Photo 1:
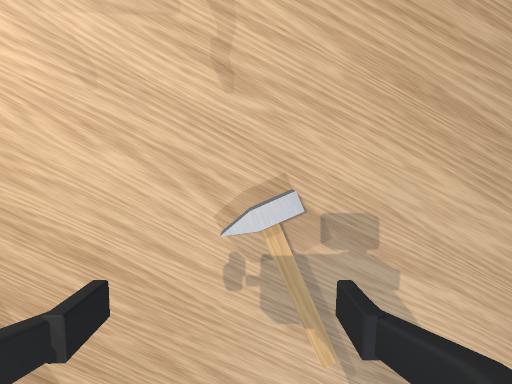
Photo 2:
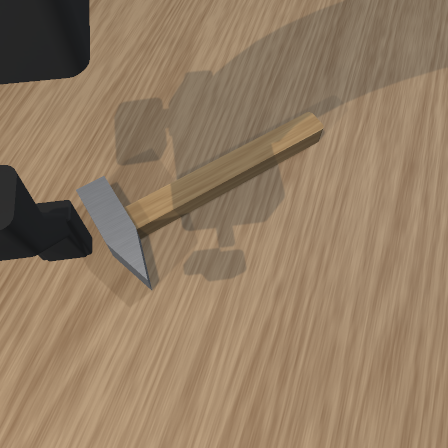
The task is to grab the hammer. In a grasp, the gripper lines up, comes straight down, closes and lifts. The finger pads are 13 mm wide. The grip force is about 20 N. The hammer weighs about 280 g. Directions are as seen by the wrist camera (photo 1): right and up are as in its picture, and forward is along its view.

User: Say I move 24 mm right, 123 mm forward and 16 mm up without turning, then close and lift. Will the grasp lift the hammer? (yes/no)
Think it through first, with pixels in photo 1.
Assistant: Open fingertips: (215, 222) and (318, 223)
Their height above the table: 30 mm
Way in: clear.
Between the pads: nothing. They close 8 mm short of it.
Answer: no

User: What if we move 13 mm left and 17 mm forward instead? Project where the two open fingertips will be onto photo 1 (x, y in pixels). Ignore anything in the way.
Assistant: (104, 283) and (299, 283)

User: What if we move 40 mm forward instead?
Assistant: (151, 268) and (313, 268)
